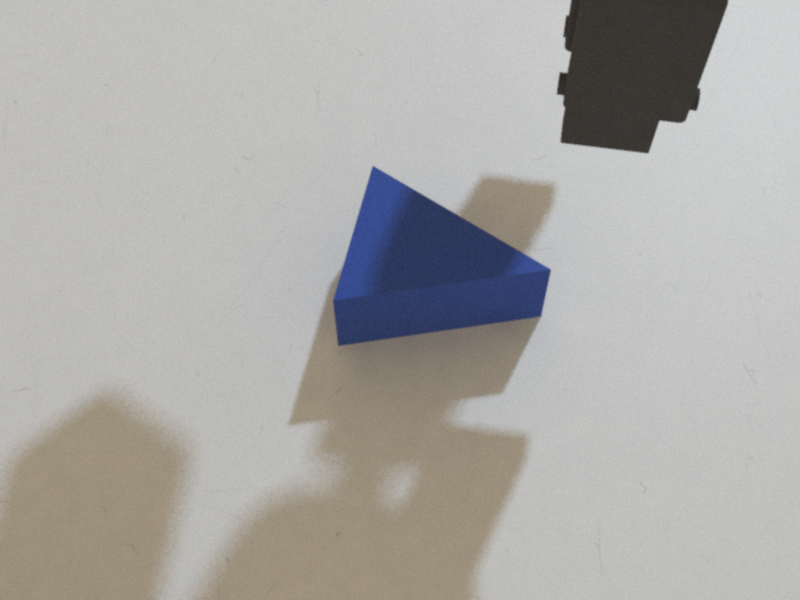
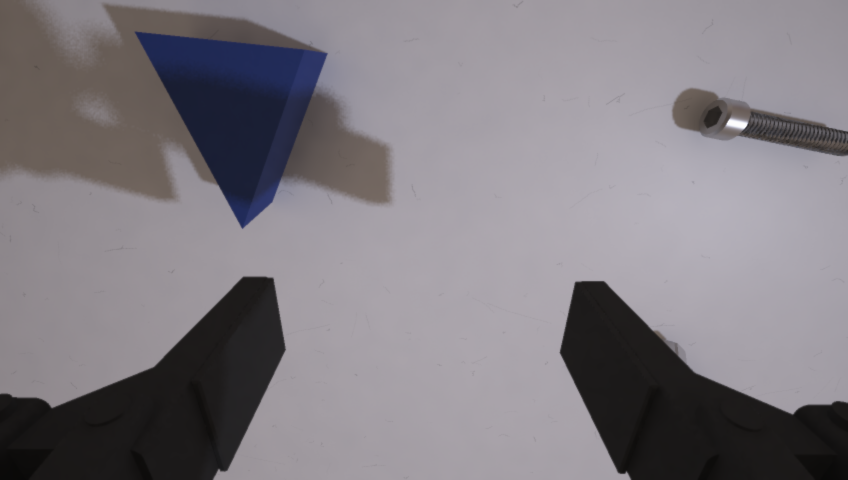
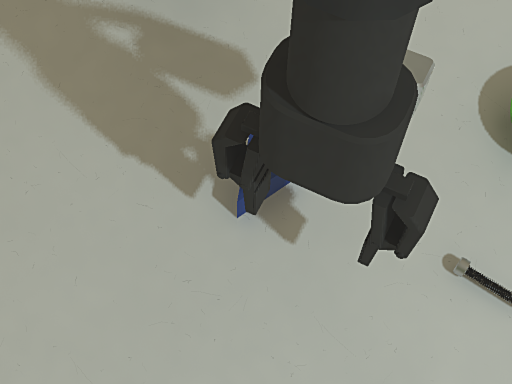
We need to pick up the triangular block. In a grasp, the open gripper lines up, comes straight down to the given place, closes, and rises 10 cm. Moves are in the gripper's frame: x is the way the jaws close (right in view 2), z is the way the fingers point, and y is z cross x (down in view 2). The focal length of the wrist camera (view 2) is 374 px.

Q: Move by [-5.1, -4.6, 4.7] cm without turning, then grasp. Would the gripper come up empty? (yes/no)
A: no

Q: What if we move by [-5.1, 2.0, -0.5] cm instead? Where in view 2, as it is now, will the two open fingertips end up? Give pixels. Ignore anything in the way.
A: [76, 391] and [354, 394]

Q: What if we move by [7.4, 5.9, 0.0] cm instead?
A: [550, 476] and [770, 478]

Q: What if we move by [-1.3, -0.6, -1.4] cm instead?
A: [181, 330] and [530, 334]
